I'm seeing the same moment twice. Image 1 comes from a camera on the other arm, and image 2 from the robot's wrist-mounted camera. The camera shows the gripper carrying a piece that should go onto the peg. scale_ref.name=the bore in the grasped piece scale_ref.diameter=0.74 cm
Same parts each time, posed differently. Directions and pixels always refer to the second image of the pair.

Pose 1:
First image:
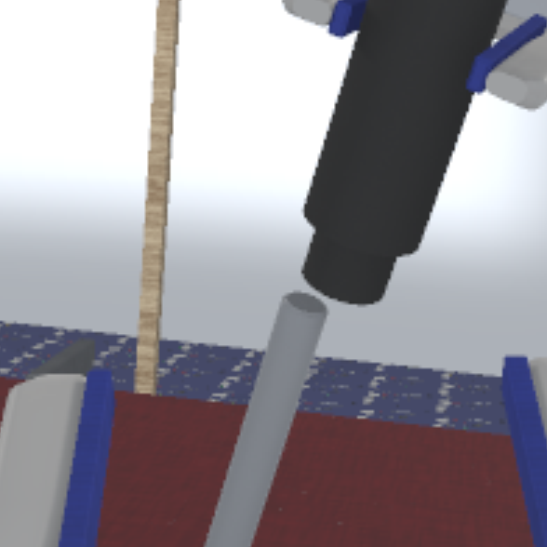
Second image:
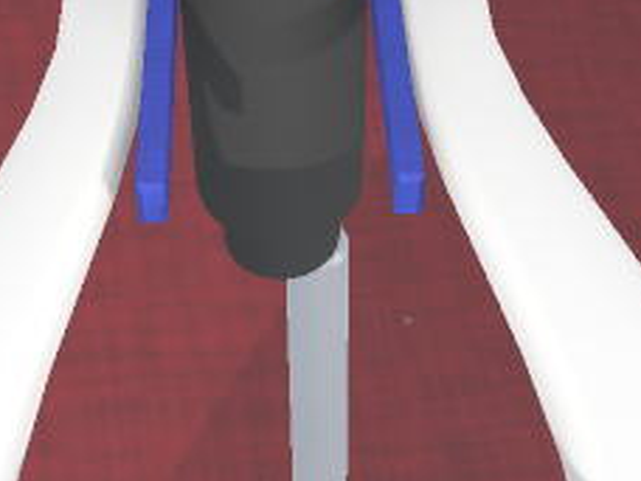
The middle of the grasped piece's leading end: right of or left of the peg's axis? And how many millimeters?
Left, 3.7 mm
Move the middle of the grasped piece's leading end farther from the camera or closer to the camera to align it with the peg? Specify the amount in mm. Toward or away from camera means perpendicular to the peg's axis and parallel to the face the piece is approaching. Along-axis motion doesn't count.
Farther, 2.1 mm
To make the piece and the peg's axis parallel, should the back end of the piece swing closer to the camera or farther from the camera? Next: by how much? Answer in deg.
0°
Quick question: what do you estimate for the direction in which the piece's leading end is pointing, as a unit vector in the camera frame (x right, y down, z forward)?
[0.02, 0.79, 0.61]
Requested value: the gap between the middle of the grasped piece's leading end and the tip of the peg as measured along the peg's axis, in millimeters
4.0 mm

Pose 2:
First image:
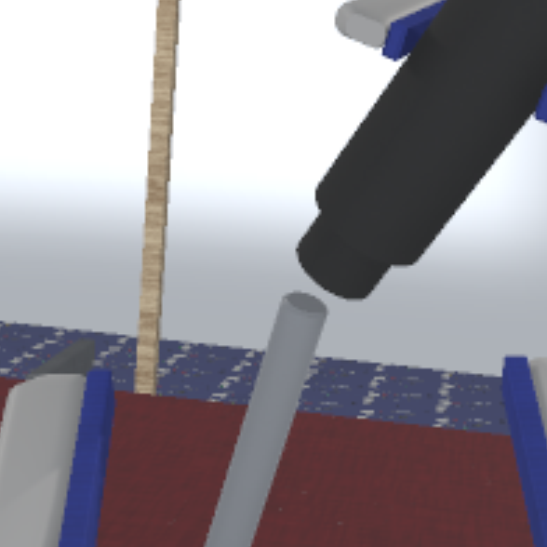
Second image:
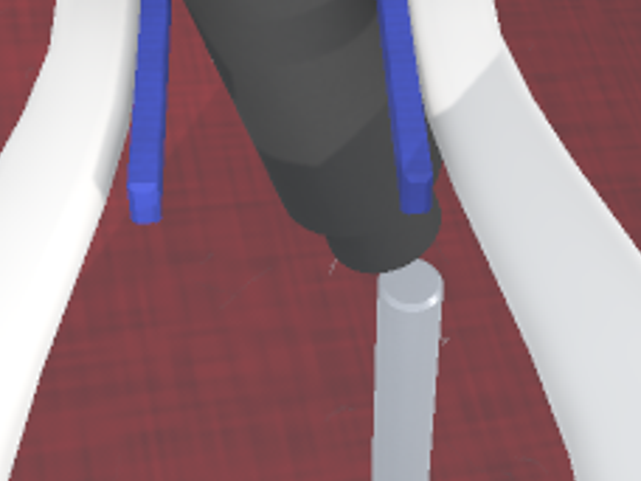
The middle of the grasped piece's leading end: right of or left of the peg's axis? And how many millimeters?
Left, 2.9 mm
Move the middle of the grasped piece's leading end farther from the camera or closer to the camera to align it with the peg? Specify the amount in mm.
Closer, 1.2 mm
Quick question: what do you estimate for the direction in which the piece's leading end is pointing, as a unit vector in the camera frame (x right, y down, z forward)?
[0.31, 0.77, 0.56]
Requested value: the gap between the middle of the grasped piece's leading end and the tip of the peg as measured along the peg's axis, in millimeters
7.1 mm

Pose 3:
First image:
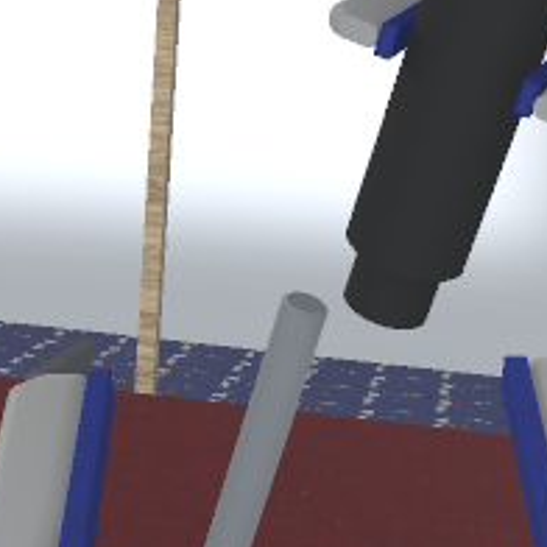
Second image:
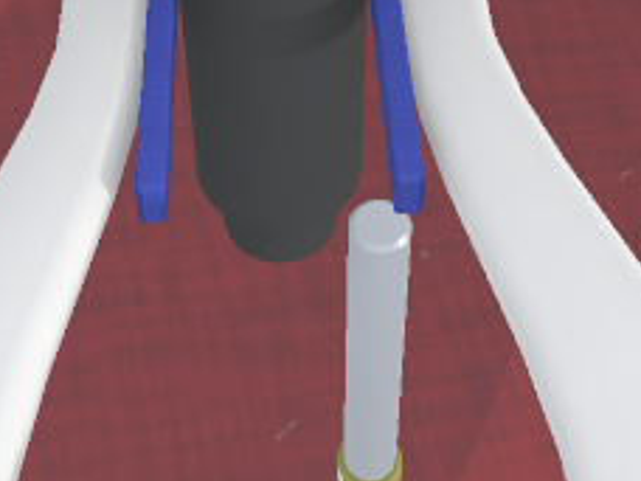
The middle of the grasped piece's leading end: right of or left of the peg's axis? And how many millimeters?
Left, 10.5 mm
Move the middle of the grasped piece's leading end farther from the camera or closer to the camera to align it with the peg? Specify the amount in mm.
Farther, 1.8 mm
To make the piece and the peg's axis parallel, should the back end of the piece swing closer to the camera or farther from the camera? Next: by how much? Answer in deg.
0°
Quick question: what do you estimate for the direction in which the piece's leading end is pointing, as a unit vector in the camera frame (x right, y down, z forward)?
[0.02, 0.75, 0.66]
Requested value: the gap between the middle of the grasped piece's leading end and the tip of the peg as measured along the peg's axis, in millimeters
3.8 mm

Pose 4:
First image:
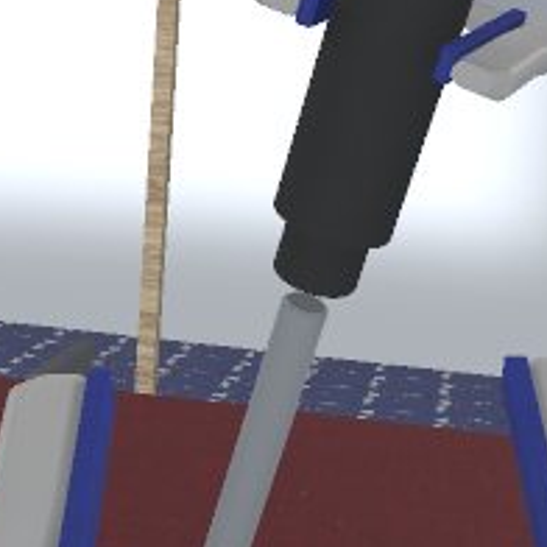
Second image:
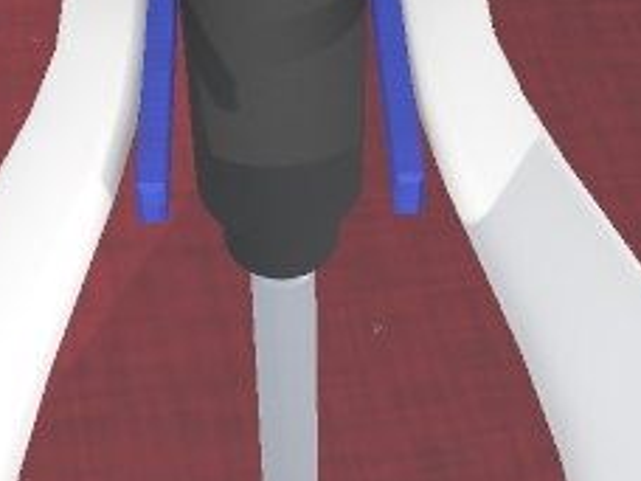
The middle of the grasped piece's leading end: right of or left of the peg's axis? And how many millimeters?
0.0 mm
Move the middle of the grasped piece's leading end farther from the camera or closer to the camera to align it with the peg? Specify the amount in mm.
0.0 mm
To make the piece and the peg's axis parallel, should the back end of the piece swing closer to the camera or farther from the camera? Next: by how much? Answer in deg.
0°
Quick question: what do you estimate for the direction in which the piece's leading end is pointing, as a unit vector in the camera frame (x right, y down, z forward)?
[0.02, 0.79, 0.61]
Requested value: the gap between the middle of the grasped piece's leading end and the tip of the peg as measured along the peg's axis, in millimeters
4.1 mm

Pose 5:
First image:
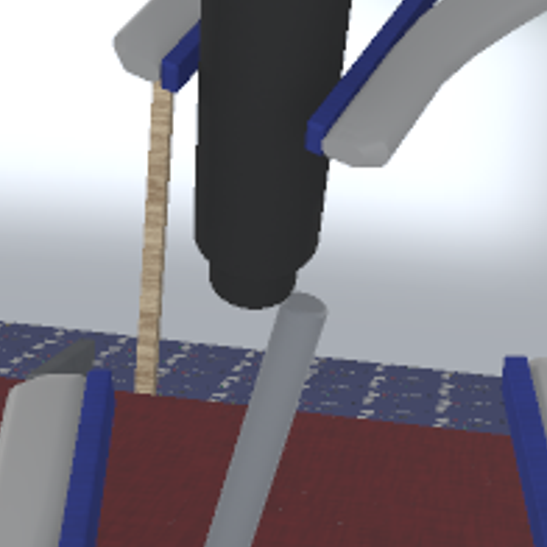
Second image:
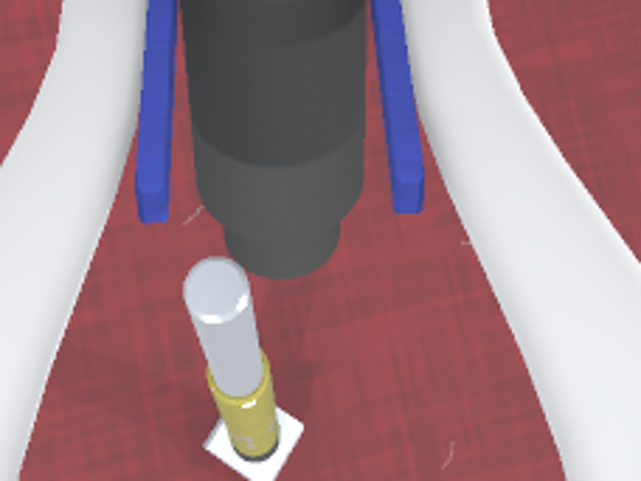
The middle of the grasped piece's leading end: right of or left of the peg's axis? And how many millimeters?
Right, 6.9 mm
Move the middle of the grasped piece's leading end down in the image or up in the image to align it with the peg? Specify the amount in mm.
Down, 5.1 mm
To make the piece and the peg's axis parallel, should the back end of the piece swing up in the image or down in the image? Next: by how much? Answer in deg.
Down, 25°
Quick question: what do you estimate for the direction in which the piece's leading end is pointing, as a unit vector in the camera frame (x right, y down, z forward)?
[0.02, 0.79, 0.61]
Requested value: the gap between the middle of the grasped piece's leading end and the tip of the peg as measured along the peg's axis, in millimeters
2.5 mm
